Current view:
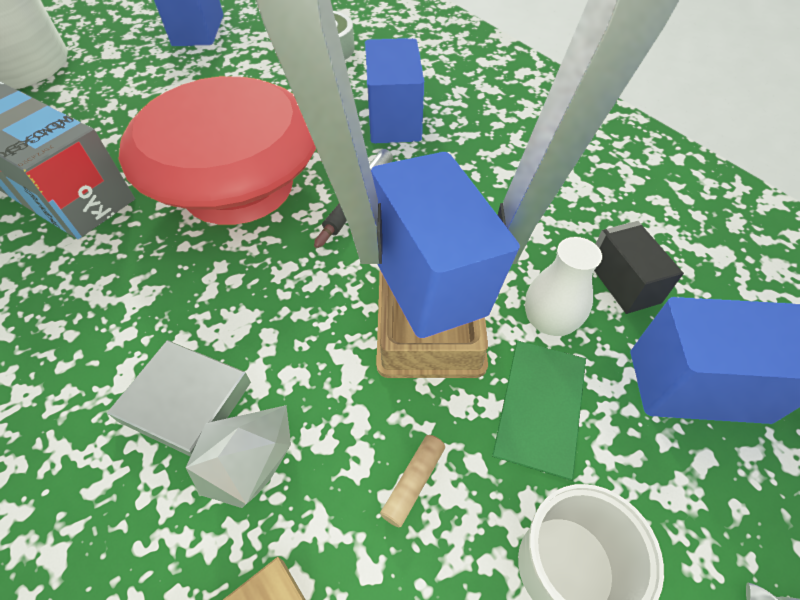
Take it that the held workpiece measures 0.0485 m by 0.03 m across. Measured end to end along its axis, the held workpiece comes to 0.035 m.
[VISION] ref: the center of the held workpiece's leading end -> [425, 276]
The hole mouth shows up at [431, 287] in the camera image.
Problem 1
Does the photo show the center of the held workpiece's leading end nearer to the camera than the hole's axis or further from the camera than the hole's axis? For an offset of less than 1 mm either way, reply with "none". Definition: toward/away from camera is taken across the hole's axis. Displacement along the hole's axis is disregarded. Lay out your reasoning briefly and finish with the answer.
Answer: Leading end at [425, 276], hole at [431, 287]
Gap along the axis ≈ 14.0 mm
Pushed straight in, it lands at [424, 298]
Its miss has a component of 11.7 px nearer to the camera
Scale that way ≈ 1.98 px/mm
Offset = 11.7 / 1.98 = 5.9 mm
Answer: nearer
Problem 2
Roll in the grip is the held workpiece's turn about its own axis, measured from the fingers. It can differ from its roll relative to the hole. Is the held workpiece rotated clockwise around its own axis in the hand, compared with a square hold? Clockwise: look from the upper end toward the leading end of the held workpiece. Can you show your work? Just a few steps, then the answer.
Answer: Across its leading end, its midline runs from [389, 287] to [460, 266]
Square in the fingers, that would run from [385, 273] to [465, 279]
So it's rolled about 25° anticlockwise
Answer: no
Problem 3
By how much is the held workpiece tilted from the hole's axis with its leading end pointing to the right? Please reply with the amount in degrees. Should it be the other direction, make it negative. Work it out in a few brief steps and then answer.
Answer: Leading end at [425, 276]
30 mm back along its center line: [439, 217]
If it were straight, that would be at [429, 217]
The difference has a component of 10.0 px to the right
At about 3.1 px/mm, that's 10.0 / 3.1 = 3.2 mm
Its upper end leans asin(3.2 / 30) = 6° that way, so its leading end points to the left
Answer: -6
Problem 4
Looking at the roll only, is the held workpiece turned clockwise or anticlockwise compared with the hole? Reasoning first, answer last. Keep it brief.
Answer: Across its leading end, its midline runs from [389, 287] to [460, 266]
Matched to the hole, that would run from [385, 273] to [465, 279]
So it's rolled about 25° anticlockwise
Answer: anticlockwise
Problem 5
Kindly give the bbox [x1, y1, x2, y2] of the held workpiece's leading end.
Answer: [364, 223, 492, 340]
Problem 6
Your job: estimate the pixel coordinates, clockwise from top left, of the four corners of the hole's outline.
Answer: [393, 242], [465, 242], [476, 340], [392, 340]
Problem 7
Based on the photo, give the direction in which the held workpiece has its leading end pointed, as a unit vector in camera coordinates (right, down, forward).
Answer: [-0.11, 0.58, 0.81]
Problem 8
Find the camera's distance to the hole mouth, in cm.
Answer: 19.6 cm
